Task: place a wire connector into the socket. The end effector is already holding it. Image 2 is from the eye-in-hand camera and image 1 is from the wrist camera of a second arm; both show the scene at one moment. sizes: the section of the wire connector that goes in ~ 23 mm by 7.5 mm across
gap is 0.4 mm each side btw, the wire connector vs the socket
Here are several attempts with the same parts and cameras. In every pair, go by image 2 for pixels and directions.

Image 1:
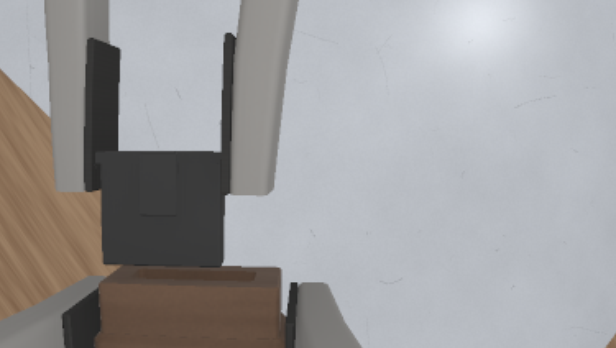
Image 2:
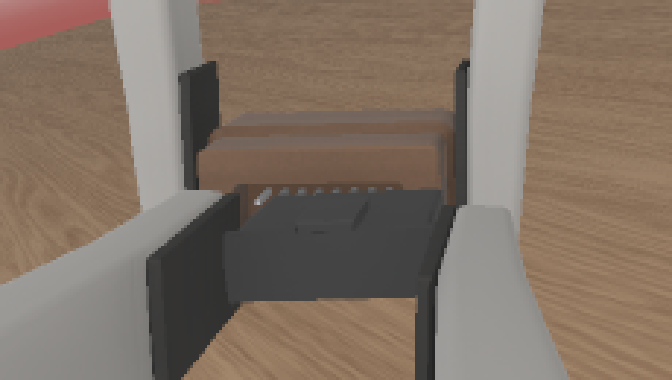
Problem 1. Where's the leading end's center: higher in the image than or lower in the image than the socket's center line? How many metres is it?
0.000 m
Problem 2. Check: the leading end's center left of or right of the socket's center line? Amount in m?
right, 0.006 m
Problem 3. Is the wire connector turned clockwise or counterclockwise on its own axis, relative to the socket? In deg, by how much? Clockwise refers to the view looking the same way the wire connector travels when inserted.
counterclockwise, 1.7°
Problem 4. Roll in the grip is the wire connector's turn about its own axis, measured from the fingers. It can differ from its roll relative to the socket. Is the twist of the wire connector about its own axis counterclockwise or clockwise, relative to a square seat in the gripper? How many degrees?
counterclockwise, 5.4°

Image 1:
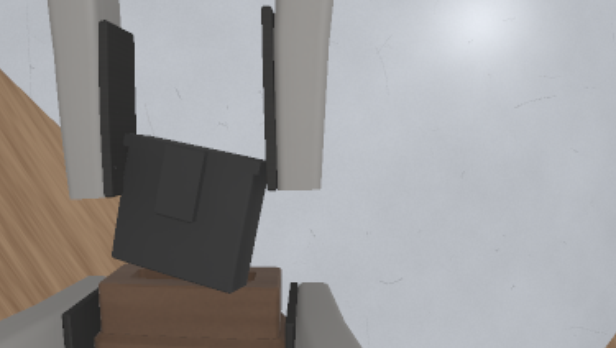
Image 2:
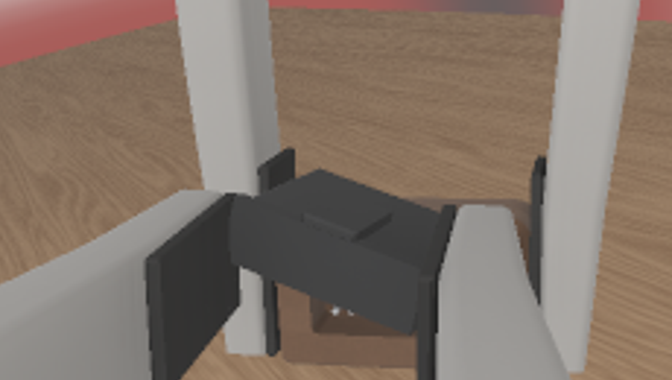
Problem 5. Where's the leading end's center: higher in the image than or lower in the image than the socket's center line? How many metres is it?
higher, 0.013 m
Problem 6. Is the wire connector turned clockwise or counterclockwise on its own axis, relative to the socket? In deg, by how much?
clockwise, 16.2°
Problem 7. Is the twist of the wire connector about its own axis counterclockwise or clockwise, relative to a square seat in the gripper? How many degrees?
clockwise, 13.5°

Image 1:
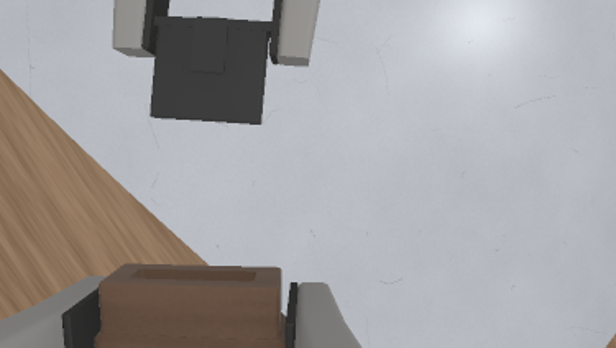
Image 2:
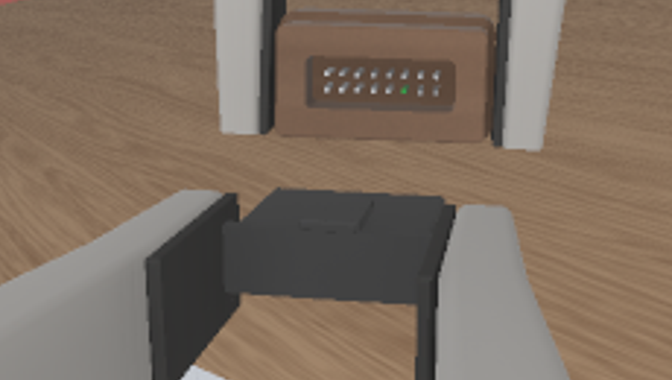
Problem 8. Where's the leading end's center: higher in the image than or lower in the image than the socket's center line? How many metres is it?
lower, 0.014 m
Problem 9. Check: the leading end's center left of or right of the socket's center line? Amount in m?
left, 0.001 m
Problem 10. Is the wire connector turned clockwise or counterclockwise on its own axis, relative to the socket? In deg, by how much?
0.0°
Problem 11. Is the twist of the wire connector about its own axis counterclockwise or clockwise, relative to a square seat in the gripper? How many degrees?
0.0°

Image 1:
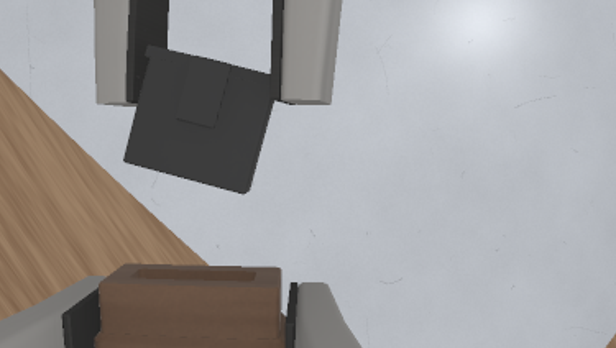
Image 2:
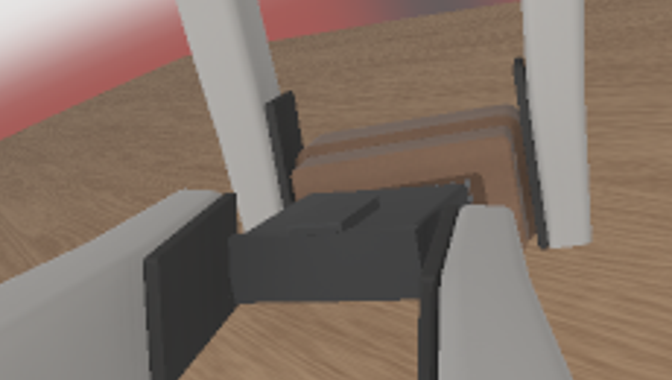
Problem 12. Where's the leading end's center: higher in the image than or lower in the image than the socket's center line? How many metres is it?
higher, 0.004 m
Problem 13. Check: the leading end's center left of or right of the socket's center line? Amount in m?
0.000 m
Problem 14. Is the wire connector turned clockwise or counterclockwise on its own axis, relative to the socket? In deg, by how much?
clockwise, 2.0°
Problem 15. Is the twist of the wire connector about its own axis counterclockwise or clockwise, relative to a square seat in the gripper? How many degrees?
counterclockwise, 10.4°

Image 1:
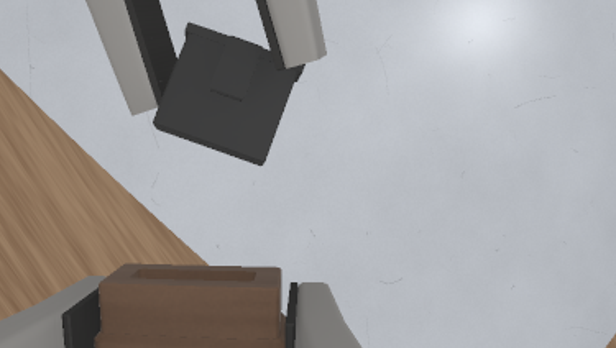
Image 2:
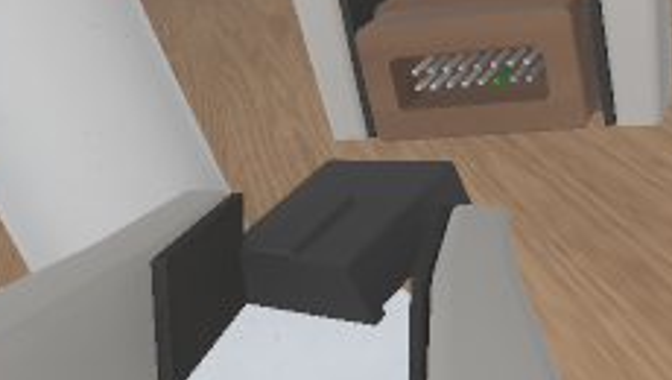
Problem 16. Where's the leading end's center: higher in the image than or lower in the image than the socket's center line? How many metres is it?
lower, 0.006 m
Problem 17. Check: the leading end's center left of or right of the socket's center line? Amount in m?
left, 0.001 m
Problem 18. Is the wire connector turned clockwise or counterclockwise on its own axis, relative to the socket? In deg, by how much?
counterclockwise, 6.3°
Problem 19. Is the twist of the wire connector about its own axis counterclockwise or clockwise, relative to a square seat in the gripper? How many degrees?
counterclockwise, 25.6°
